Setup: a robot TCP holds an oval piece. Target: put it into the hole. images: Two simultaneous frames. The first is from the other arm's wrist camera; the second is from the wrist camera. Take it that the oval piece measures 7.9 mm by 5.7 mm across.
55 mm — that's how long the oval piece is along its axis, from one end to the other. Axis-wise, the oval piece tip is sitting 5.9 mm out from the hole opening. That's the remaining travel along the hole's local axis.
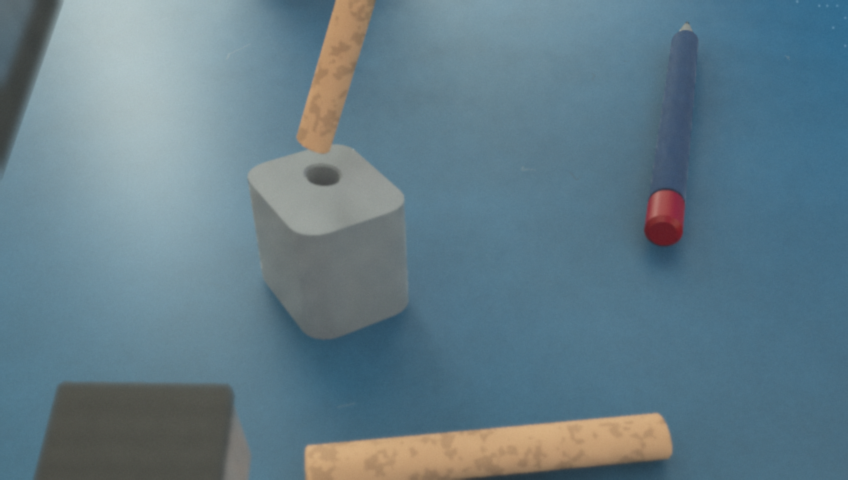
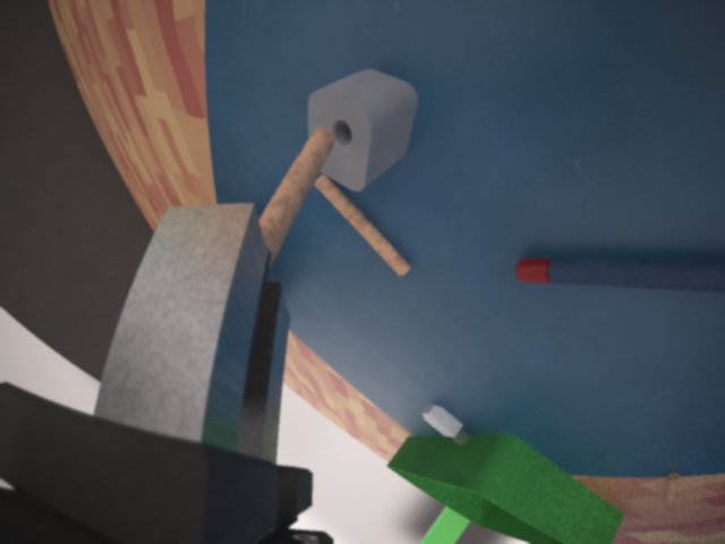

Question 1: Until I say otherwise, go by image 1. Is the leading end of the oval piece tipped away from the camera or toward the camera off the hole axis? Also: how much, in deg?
Toward, 8 degrees
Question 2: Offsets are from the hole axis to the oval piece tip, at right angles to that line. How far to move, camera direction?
0.7 mm toward the camera.
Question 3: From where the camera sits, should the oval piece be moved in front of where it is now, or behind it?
in front
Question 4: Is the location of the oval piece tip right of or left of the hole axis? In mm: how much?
Left, 1.3 mm
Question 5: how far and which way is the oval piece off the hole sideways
1.3 mm left
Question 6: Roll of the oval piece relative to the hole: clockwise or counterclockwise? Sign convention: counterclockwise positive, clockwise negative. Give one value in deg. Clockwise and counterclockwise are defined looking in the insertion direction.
5
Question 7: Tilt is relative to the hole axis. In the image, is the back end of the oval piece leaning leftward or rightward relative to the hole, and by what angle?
Rightward, 21°
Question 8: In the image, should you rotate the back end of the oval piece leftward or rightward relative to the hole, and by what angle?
Leftward, 21°
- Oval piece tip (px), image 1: (312, 145)
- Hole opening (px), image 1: (322, 174)
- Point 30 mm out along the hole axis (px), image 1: (307, 20)
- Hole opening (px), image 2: (341, 133)
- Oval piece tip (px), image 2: (324, 138)
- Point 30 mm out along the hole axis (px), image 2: (256, 191)
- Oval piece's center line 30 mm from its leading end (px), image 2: (275, 222)
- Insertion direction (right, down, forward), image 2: [0.60, -0.64, 0.47]
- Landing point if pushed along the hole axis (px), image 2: (339, 129)
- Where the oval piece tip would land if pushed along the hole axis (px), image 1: (315, 173)
